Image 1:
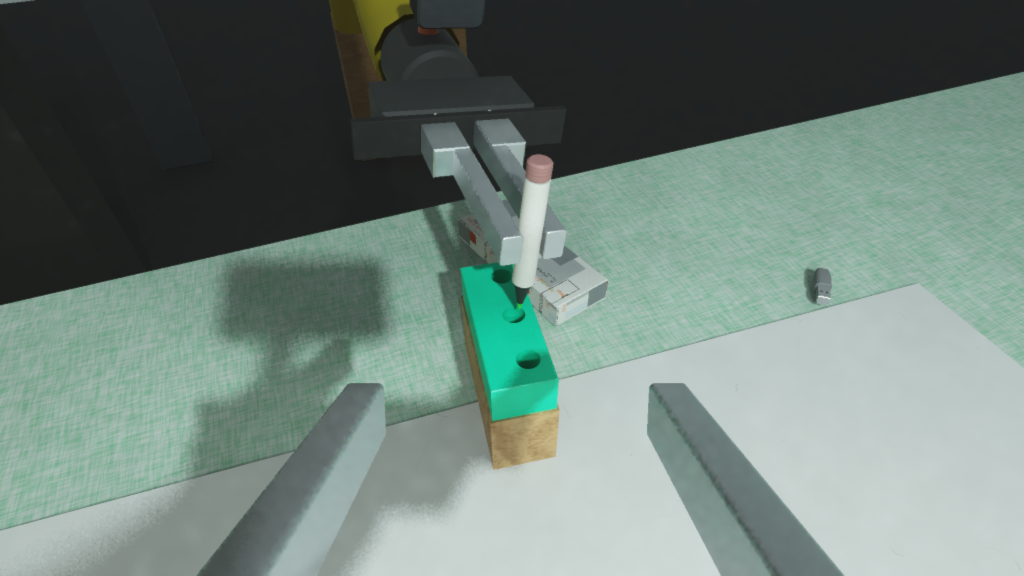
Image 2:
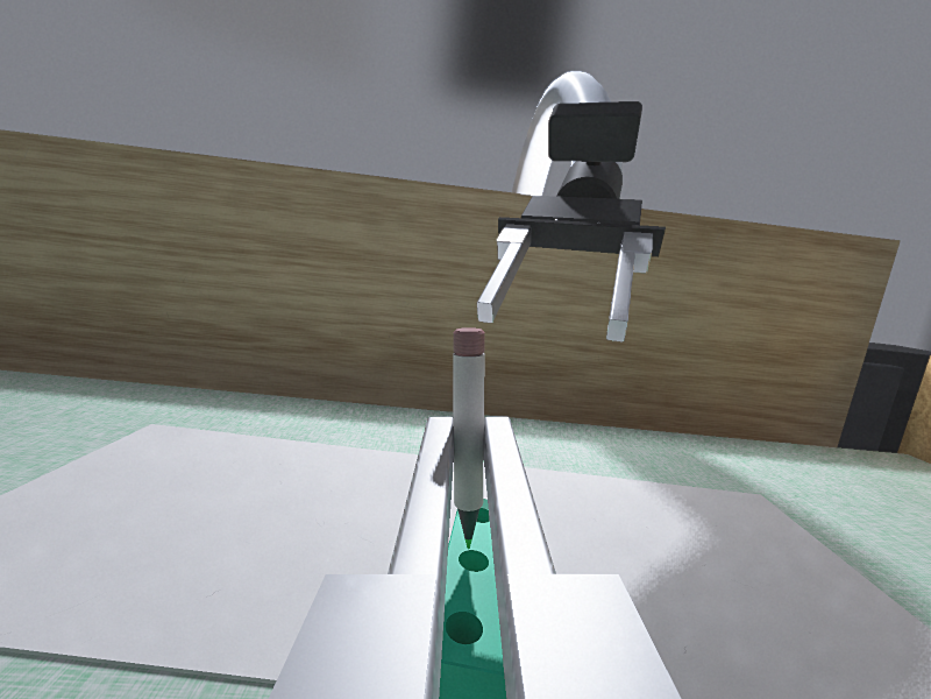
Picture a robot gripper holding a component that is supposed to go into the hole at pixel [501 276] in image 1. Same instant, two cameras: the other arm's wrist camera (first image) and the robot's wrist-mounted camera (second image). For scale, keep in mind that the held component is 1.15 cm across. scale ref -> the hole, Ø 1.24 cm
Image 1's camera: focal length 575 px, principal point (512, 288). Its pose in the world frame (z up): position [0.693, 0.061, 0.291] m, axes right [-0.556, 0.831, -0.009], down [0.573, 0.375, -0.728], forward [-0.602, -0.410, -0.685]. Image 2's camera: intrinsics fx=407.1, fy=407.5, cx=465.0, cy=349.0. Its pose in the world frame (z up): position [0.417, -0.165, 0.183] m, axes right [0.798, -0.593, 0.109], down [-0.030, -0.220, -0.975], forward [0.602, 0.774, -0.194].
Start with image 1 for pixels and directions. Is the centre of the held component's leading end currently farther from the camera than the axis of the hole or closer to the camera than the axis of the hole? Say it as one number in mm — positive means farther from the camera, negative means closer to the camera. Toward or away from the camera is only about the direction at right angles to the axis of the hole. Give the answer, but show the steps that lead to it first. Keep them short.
Image 1: bottom at (519, 308), hole at (501, 276)
Image 2: bottom at (468, 548), hole at (464, 627)
Let g be the gap along the axis, d the offset away from image 1's camera, and s the offset to the right in image 1
s ≈ 9.4 mm
In image 1 it looks -17.6 mm out along the axis: 0.74 g + 0.67 d - 0.01 s = -17.6
In image 2 it looks 26.2 mm out along the axis: 0.7 g - 0.69 d + 0.16 s = 26.2
Solving: g = 4.6 mm, d = -31.2 mm
So: -31.2

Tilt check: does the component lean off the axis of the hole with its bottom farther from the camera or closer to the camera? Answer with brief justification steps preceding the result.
Bottom at (519, 308)
50 mm back along its center line: (530, 232)
If it were straight, that would be at (519, 234)
The difference has a component of 2.1 px farther from the camera
At about 1.31 px/mm, that's 2.1 / 1.31 = 1.6 mm
Its back end leans asin(1.6 / 50) = 2° that way, so its bottom points closer to the camera
So: Closer

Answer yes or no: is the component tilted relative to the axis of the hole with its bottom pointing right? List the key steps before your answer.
Bottom at (519, 308)
50 mm back along its center line: (530, 232)
If it were straight, that would be at (519, 234)
The difference has a component of 11.1 px right
At about 2.12 px/mm, that's 11.1 / 2.12 = 5.2 mm
Its back end leans asin(5.2 / 50) = 6° that way, so its bottom points left
So: No

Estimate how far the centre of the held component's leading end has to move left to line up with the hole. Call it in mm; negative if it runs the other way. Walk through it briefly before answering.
Bottom at (519, 308), hole at (501, 276)
Gap along the axis ≈ 4.5 mm
Pushed straight in, it lands at (519, 314)
Its miss has a component of 16.9 px right
Scale that way ≈ 1.8 px/mm
Offset = 16.9 / 1.8 = 9.4 mm
So: 9.4
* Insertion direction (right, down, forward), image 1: [0.01, 0.73, 0.69]
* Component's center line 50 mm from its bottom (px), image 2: (468, 430)
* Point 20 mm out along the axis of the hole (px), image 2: (471, 573)
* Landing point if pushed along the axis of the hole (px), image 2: (467, 558)
